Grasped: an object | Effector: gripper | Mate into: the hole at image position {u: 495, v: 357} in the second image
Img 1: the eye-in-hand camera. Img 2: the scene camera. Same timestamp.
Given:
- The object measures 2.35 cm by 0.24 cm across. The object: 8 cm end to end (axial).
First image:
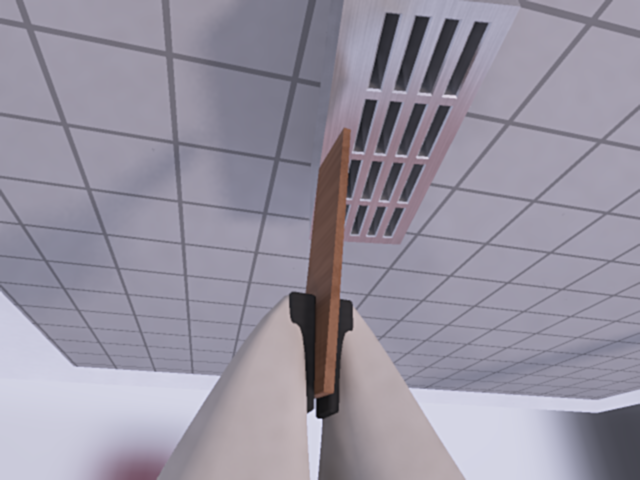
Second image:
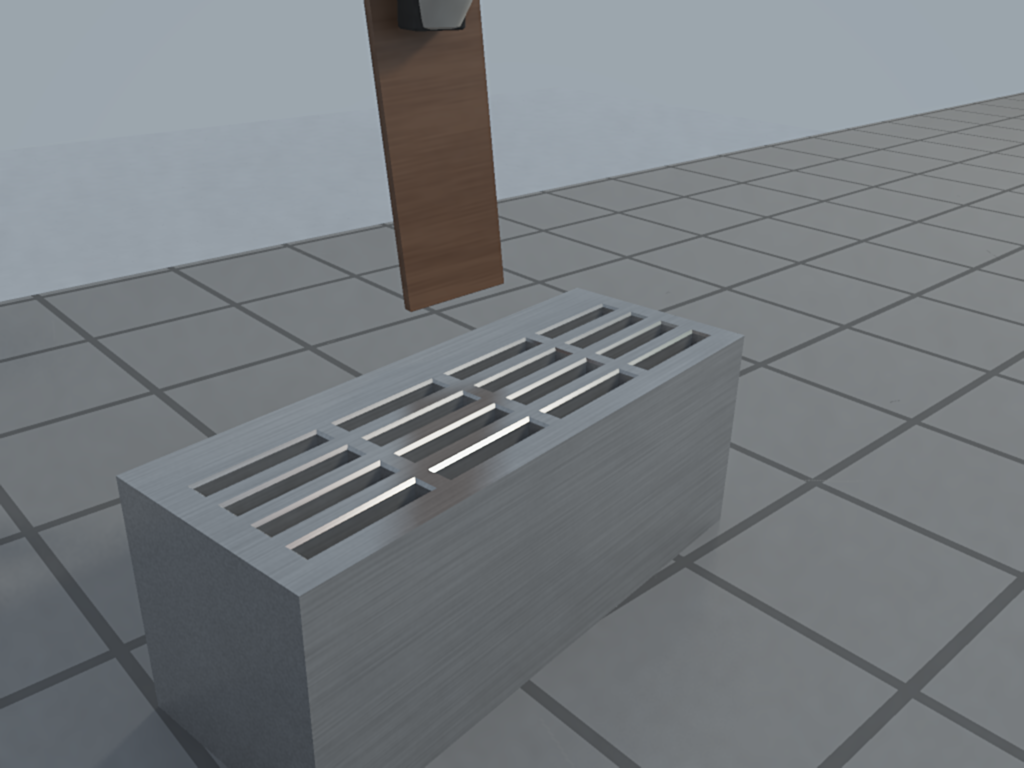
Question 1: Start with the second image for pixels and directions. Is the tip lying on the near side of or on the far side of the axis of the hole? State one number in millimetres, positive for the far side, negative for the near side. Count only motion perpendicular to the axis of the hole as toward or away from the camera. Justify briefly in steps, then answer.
The second image: tip at [455, 296], hole at [495, 357]
The first image: tip at [333, 149], hole at [364, 128]
Let g be the gap along the axis, d the offset away from the second image's camera, and s the offset to the right in the second image
s ≈ -8.4 mm
In the second image it looks 12.9 mm out along the axis: 0.92 g + 0.4 d + 0.01 s = 12.9
In the first image it looks 6.0 mm out along the axis: 0.7 g - 0.63 d - 0.34 s = 6.0
Solving: g = 11.0 mm, d = 7.2 mm
So: 7.2

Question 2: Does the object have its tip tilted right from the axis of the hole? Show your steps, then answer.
Tip at [455, 296]
50 mm back along its center line: [428, 49]
If it were straight, that would be at [453, 48]
The difference has a component of 25.2 px left
At about 5.27 px/mm, that's 25.2 / 5.27 = 4.8 mm
Its rear end leans asin(4.8 / 50) = 6° that way, so its tip points right
So: Yes

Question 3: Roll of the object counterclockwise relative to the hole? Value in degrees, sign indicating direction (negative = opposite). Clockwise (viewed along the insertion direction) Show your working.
Across its tip, its midline runs from [407, 311] to [501, 282]
Matched to the hole, that would run from [416, 314] to [492, 280]
So it's rolled about 14° clockwise
So: -14
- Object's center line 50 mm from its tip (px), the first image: [321, 287]
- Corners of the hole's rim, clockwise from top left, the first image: [365, 100], [377, 101], [363, 153], [353, 152]
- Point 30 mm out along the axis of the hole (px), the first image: [369, 196]
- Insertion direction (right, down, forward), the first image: [0.01, -0.85, 0.53]
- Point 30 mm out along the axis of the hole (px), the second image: [496, 218]
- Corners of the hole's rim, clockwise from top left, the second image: [447, 373], [525, 338], [539, 343], [461, 378]
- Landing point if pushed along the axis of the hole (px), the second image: [456, 344]
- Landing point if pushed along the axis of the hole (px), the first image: [333, 126]
